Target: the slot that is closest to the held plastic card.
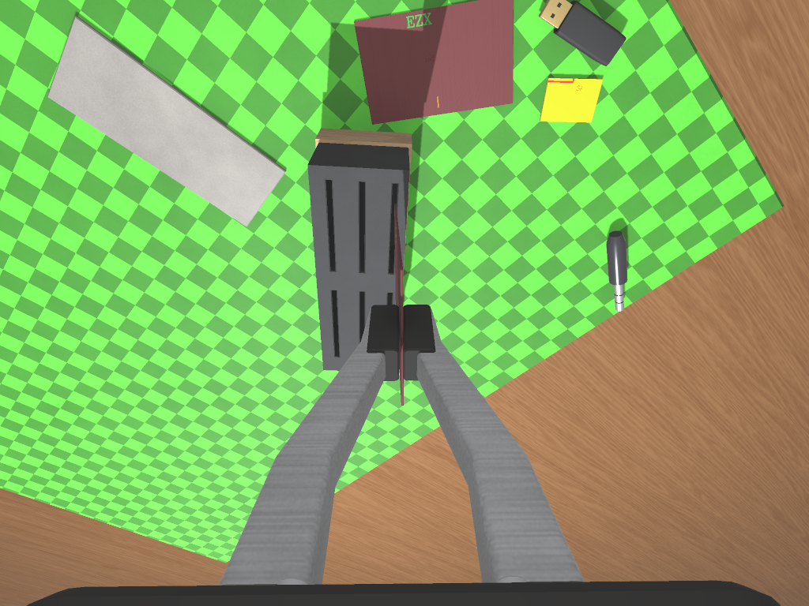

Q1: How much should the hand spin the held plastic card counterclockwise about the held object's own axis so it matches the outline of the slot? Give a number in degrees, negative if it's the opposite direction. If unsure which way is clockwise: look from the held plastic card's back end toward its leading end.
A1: -3
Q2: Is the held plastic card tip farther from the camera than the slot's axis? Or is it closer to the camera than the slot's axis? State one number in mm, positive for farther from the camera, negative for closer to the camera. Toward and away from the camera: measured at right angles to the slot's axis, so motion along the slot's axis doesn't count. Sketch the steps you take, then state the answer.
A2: Leading end at (395, 255), slot at (393, 231)
Gap along the axis ≈ 25.1 mm
Pushed straight in, it lands at (396, 233)
Its miss has a component of 1.3 px farther from the camera
Scale that way ≈ 1.59 px/mm
Offset = 1.3 / 1.59 = 0.8 mm
So: 0.8
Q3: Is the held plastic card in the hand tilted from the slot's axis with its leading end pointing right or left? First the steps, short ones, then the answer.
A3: Leading end at (395, 255)
50 mm back along its center line: (398, 297)
If it were straight, that would be at (395, 315)
The difference has a component of 3.3 px right
At about 2.38 px/mm, that's 3.3 / 2.38 = 1.4 mm
Its back end leans asin(1.4 / 50) = 2° that way, so its leading end points left
So: Left
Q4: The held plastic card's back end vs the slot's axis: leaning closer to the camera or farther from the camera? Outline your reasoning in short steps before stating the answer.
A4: Leading end at (395, 255)
50 mm back along its center line: (398, 297)
If it were straight, that would be at (395, 315)
The difference has a component of 16.8 px closer to the camera
At about 1.9 px/mm, that's 16.8 / 1.9 = 8.8 mm
Its back end leans asin(8.8 / 50) = 10° that way, so its leading end points farther from the camera
So: Closer
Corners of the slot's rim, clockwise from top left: (392, 183), (398, 184), (393, 273), (388, 273)
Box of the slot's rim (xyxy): [388, 183, 398, 273]
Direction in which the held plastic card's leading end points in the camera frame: [-0.04, -0.45, 0.89]
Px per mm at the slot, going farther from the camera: 1.6
